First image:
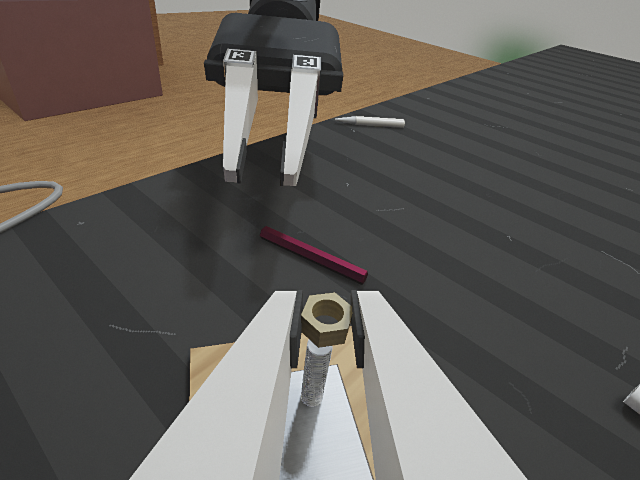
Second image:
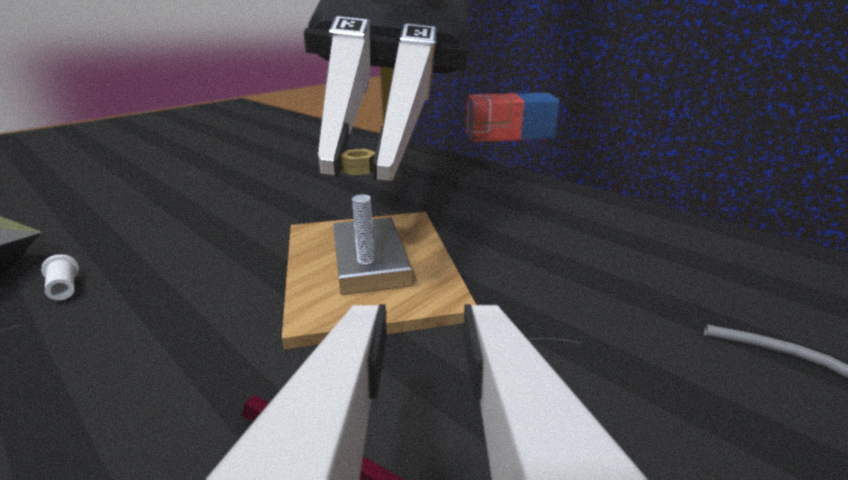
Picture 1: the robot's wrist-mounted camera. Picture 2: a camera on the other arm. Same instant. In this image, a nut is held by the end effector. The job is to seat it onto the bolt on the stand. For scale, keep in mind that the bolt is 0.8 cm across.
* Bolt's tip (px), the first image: [319, 344]
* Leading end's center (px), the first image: [325, 327]
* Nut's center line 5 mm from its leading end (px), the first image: [327, 315]
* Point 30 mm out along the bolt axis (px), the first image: [331, 272]
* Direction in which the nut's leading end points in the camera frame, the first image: [-0.10, 0.78, 0.62]
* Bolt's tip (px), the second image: [361, 197]
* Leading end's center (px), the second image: [359, 169]
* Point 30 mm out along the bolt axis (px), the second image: [355, 126]
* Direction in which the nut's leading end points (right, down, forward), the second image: [0.01, 0.89, 0.45]
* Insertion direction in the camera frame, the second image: [0.01, 0.89, 0.46]
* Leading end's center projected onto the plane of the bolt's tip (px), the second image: [361, 195]
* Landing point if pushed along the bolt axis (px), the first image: [321, 351]
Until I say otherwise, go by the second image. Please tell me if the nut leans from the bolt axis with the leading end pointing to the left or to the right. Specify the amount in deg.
0 degrees
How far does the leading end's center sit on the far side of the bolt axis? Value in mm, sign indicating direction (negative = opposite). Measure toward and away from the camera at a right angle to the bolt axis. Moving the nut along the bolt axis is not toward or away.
2.6
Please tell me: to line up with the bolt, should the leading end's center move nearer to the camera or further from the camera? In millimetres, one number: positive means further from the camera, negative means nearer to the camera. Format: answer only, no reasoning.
-2.6
